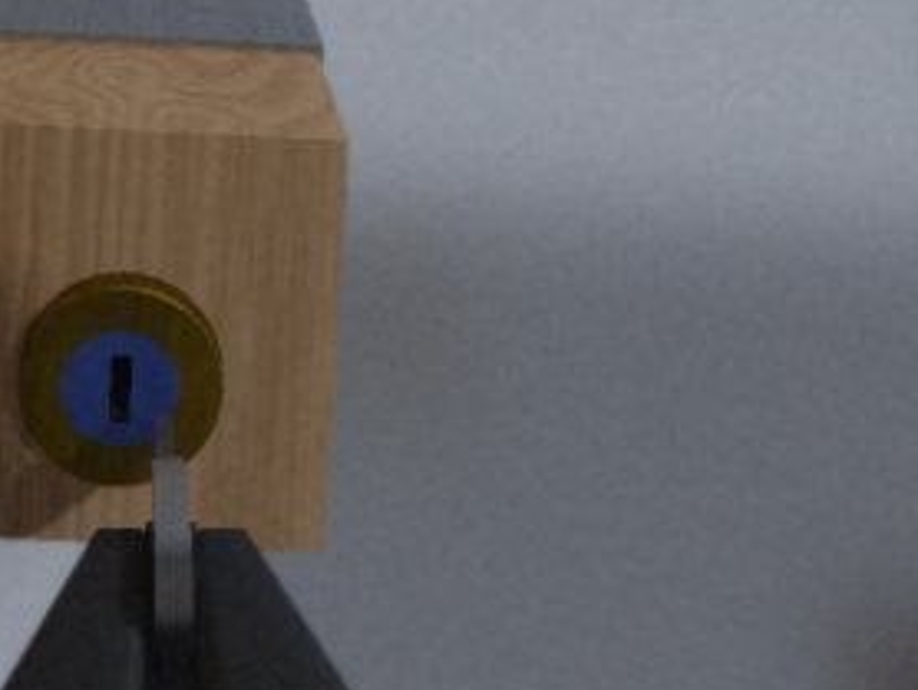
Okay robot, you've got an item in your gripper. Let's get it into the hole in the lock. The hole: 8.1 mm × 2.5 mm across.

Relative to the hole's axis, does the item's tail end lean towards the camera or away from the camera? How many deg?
11° towards
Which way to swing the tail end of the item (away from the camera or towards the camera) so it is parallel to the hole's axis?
Away
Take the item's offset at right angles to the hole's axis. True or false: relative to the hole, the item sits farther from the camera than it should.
True
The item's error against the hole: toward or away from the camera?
Away
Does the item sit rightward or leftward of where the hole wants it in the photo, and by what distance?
Rightward, 5 mm
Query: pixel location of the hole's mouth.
(120, 388)
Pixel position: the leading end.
(162, 430)
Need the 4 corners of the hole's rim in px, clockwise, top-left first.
(111, 353), (133, 354), (129, 423), (108, 422)
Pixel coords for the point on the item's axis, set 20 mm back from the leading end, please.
(167, 528)
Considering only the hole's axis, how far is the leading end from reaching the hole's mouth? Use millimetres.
2 mm
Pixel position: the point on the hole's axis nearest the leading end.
(120, 400)
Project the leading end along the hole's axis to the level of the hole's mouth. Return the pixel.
(162, 417)
